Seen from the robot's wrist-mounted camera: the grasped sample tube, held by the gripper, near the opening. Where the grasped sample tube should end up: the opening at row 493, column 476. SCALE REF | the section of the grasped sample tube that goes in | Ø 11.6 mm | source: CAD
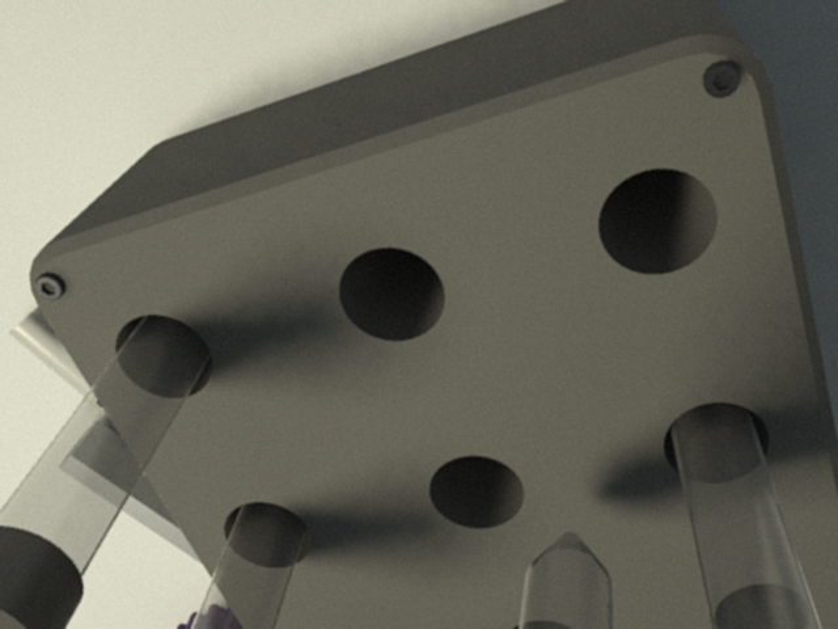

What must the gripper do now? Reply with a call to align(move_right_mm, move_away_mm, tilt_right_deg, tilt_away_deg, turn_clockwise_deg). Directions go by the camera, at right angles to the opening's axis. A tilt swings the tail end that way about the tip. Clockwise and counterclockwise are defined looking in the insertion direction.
align(-14.2, 0.0, 4, 9, 0)
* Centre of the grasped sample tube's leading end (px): (570, 539)
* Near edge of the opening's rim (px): (476, 455)
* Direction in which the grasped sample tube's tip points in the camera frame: [0.18, -0.35, 0.92]
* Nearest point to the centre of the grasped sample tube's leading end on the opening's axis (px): (472, 534)
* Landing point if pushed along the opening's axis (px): (568, 497)
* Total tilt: 10 degrees
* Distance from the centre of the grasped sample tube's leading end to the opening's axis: 14.2 mm
